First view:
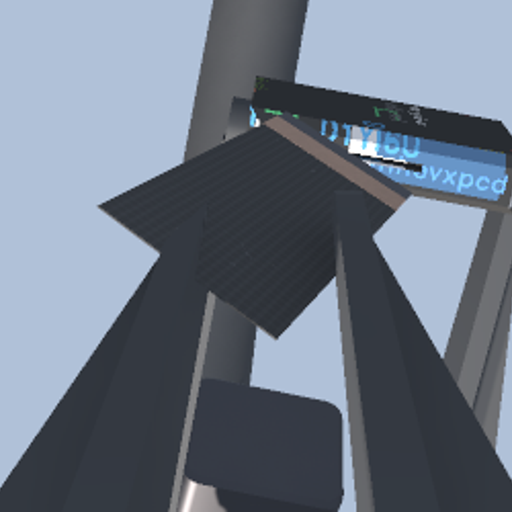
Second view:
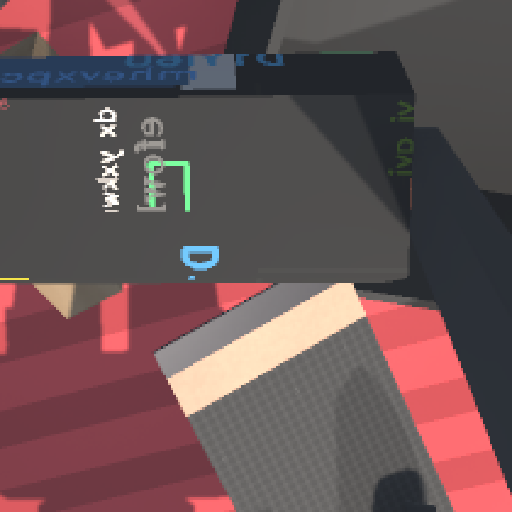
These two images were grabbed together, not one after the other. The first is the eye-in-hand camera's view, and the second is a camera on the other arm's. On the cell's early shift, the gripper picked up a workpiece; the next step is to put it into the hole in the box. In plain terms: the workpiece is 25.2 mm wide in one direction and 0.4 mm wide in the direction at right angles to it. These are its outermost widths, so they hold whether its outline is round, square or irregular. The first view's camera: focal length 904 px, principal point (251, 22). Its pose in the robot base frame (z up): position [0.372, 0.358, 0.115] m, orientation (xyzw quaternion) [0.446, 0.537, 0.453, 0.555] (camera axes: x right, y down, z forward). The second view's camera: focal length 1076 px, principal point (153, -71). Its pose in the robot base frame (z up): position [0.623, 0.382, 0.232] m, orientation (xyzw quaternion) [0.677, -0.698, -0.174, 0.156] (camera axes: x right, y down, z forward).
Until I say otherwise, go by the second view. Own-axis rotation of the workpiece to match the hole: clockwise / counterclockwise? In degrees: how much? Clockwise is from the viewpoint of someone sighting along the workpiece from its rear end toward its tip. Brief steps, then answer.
Across its tip, its midline runs from (157, 349) to (331, 252)
Matched to the hole, that would run from (155, 332) to (339, 268)
So it's rolled about 16° clockwise
So: Counterclockwise, 16°
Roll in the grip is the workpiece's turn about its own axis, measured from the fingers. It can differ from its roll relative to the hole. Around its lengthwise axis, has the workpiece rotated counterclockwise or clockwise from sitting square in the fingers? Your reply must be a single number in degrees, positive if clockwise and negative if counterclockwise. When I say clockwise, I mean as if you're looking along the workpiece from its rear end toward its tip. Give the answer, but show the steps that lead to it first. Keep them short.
Across its tip, its midline runs from (157, 349) to (331, 252)
Square in the fingers, that would run from (157, 318) to (339, 282)
So it's rolled about 29° clockwise
So: 29
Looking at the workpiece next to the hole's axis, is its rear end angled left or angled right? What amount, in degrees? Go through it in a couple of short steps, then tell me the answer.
Tip at (245, 300)
30 mm back along its center line: (335, 484)
If it were straight, that would be at (247, 501)
The difference has a component of 88.5 px right
At about 7.87 px/mm, that's 88.5 / 7.87 = 11.2 mm
Its rear end leans asin(11.2 / 30) = 22° that way, so its tip points left
So: Right, 22°
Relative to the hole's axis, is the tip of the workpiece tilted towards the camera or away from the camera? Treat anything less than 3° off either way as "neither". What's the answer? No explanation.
neither
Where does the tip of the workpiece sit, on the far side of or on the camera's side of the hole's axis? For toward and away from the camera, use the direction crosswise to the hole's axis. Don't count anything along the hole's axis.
Far side
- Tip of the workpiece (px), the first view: (347, 152)
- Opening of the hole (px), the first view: (350, 155)
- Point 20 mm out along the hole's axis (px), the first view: (358, 199)
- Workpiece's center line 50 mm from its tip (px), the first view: (214, 247)
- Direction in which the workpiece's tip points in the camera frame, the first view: [0.41, -0.10, 0.91]
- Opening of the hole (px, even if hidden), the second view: (232, 261)
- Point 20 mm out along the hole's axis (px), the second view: (234, 404)
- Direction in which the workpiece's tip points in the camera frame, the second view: [-0.40, -0.87, -0.27]
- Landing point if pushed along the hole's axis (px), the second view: (245, 246)
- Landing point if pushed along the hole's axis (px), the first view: (344, 137)
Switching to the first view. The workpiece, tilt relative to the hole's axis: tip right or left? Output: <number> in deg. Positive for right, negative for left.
20
